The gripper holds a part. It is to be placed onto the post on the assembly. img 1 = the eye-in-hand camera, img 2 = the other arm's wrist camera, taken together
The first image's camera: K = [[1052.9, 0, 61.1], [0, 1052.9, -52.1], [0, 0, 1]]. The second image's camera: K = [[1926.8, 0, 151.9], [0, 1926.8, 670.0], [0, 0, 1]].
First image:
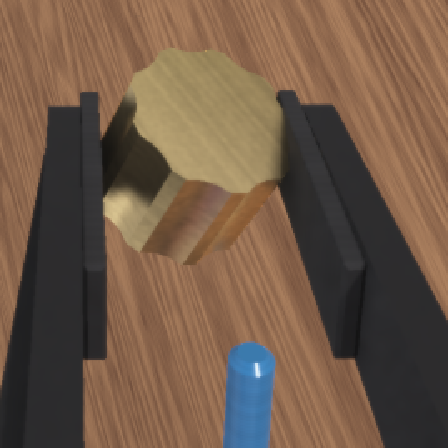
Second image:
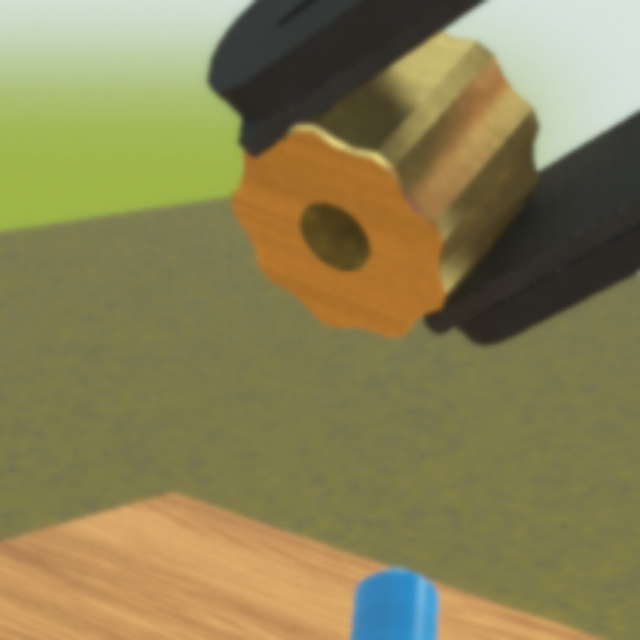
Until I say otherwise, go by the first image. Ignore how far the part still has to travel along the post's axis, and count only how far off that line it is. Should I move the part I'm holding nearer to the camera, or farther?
I should move it farther.
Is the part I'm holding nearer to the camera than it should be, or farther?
It's nearer than it should be.
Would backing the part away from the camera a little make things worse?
No
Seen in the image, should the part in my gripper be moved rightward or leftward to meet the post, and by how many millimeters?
Rightward, 12 mm
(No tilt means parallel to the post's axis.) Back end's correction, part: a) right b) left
b
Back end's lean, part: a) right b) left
a
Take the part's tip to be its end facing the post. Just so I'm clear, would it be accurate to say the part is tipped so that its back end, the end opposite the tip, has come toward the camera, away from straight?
Yes
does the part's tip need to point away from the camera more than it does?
no
